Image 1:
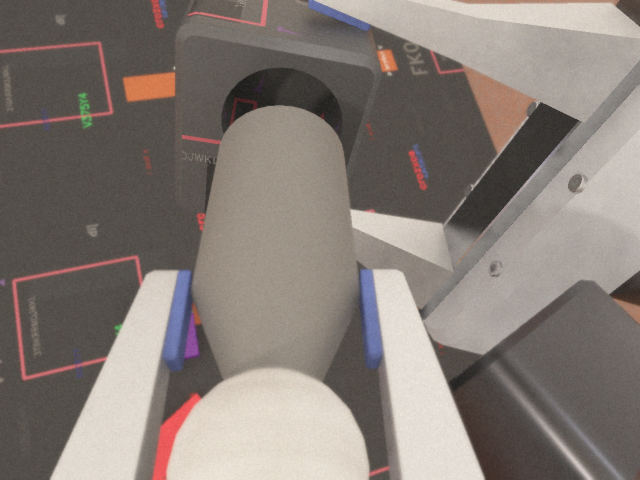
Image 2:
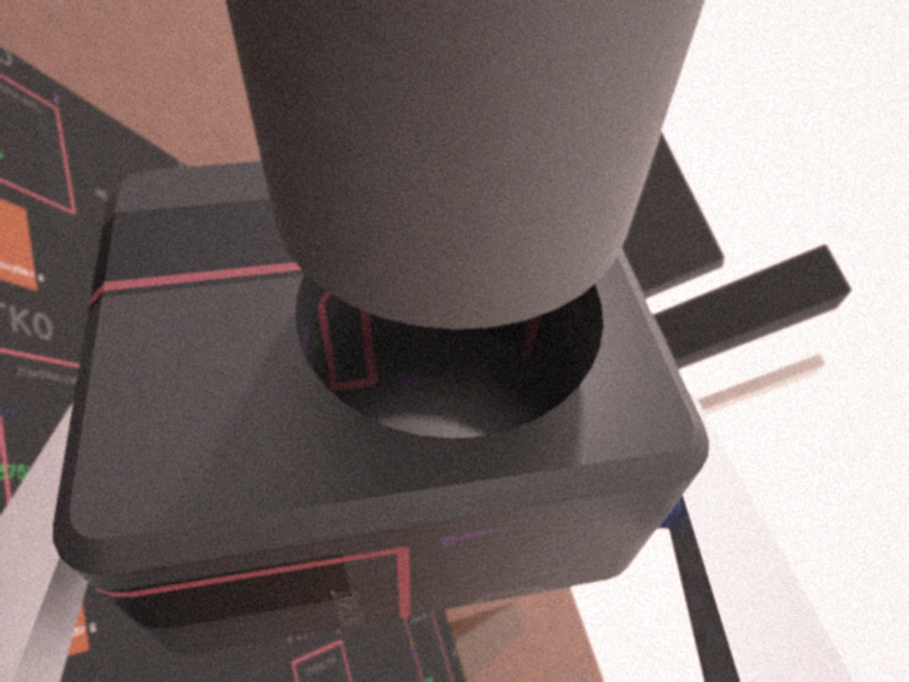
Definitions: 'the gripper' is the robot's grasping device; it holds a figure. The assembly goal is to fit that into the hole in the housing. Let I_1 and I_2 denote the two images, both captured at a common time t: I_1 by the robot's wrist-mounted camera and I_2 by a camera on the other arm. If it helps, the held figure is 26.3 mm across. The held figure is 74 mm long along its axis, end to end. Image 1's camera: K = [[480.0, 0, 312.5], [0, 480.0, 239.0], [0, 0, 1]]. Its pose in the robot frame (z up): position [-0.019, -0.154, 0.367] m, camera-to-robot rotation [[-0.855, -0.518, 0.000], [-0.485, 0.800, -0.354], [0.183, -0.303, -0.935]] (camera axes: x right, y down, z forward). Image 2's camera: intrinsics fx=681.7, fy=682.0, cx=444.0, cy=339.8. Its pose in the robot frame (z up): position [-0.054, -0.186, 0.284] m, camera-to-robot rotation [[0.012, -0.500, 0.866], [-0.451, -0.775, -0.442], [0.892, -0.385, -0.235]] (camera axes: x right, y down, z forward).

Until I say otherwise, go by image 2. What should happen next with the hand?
It's lined up and straight, so guide it straight in.
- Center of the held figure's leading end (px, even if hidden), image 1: [281, 160]
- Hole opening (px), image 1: [282, 125]
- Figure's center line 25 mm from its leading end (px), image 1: [278, 245]
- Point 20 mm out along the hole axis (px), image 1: [280, 179]
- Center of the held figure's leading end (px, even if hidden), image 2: [451, 195]
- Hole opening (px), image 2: [450, 302]
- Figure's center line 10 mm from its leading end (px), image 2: [458, 73]
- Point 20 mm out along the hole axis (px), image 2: [462, 109]
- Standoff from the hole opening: 13 mm
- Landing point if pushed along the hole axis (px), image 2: [445, 304]
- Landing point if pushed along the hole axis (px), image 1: [282, 127]
